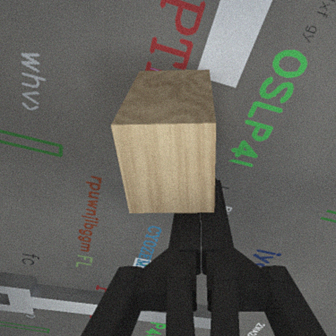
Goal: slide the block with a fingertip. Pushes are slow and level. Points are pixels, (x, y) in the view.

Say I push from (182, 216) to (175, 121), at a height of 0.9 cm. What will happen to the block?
It slides along with almost no turn.
